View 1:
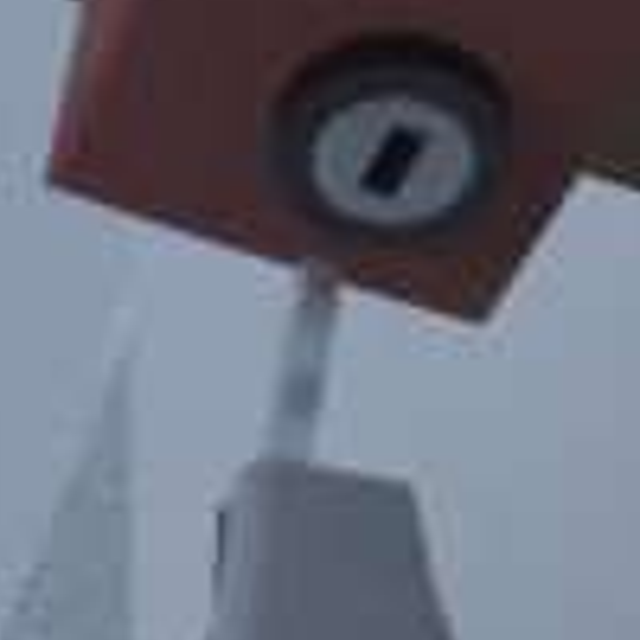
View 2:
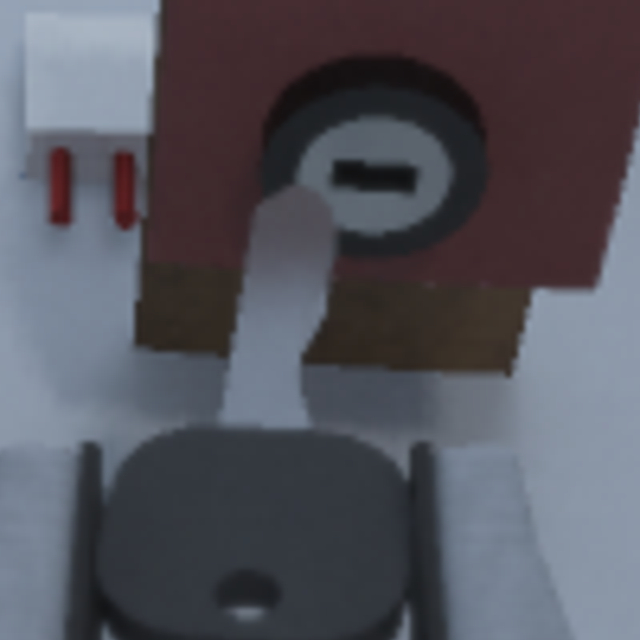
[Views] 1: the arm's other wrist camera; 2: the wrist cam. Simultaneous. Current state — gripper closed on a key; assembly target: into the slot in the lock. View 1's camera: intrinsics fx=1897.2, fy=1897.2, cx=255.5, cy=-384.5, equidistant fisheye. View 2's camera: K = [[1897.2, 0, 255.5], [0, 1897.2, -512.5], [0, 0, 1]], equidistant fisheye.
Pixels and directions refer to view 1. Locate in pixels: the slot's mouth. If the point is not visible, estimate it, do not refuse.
(392, 162)
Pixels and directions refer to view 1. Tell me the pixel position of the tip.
(318, 270)
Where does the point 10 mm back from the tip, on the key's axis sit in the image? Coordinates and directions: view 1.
(303, 363)
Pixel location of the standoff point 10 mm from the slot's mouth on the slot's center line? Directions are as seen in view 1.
(394, 245)
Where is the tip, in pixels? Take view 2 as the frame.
(301, 200)
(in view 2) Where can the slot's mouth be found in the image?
(374, 176)
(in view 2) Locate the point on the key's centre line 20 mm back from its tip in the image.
(280, 364)
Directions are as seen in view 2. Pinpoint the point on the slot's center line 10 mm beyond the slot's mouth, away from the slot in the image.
(377, 256)
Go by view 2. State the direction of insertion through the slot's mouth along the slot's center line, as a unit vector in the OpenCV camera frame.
[0.03, -0.33, 0.94]
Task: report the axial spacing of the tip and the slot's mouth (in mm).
8
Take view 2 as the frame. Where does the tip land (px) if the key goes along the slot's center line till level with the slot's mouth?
(302, 138)
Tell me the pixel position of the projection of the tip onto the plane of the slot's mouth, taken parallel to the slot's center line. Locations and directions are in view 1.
(320, 204)
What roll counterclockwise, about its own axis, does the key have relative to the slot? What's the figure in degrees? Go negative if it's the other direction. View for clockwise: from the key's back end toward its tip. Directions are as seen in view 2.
5
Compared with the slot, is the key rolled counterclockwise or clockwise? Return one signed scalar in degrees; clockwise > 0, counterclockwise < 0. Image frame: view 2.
-5
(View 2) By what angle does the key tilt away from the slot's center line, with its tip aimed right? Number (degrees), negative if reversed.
3
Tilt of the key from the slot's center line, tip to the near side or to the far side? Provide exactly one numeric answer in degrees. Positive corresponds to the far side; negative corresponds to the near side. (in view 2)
4
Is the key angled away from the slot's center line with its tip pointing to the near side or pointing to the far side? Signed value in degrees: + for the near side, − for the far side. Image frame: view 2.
-4
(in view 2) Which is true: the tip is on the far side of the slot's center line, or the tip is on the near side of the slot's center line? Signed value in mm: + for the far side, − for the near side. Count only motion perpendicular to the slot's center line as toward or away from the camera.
-4
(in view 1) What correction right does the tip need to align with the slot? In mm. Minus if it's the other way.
6
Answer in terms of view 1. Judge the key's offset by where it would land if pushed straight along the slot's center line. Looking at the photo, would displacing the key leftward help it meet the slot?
No
